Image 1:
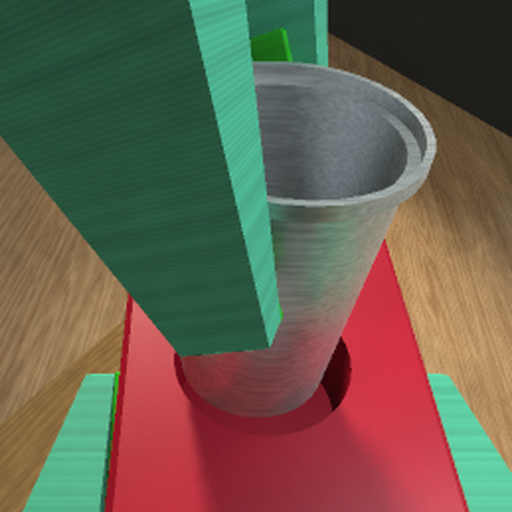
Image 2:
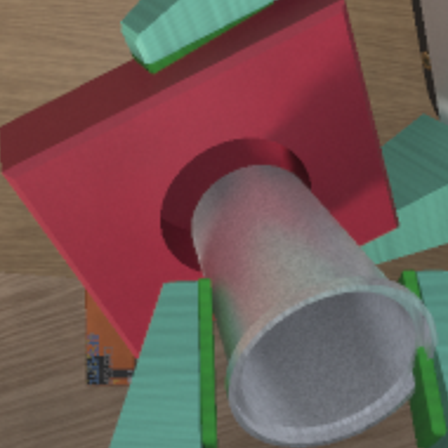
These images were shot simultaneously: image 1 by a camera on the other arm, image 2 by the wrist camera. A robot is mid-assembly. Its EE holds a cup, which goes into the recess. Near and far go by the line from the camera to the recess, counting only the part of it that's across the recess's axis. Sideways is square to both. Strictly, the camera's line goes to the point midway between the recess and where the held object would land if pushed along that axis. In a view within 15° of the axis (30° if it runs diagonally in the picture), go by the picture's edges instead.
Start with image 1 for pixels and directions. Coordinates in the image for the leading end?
(251, 358)
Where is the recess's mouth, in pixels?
(262, 358)
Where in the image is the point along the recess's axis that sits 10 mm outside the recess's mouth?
(267, 322)
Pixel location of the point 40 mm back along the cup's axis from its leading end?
(287, 150)
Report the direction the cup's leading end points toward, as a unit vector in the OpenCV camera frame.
[-0.03, 0.64, 0.77]
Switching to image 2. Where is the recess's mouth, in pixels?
(237, 210)
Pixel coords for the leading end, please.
(252, 220)
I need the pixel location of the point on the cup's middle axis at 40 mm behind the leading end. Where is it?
(325, 356)
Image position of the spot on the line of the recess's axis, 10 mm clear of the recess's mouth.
(254, 238)
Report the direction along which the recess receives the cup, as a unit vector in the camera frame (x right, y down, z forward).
[-0.28, -0.57, 0.77]
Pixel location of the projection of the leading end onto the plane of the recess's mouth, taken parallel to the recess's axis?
(248, 214)
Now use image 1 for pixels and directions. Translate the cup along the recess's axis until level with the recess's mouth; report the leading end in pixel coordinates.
(250, 365)
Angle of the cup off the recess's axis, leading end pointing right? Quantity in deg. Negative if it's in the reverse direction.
-2
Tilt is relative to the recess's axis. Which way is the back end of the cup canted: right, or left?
It's canted right.
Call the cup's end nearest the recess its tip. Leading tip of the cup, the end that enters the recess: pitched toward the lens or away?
Toward the lens
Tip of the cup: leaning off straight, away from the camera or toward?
Toward
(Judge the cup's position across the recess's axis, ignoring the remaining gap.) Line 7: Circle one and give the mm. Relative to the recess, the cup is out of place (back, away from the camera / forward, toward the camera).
Forward, toward the camera, 2 mm
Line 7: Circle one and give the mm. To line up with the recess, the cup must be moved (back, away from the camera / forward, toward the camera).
Back, away from the camera, 2 mm
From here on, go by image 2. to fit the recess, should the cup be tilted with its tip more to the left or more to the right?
left
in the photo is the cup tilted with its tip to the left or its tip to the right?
right
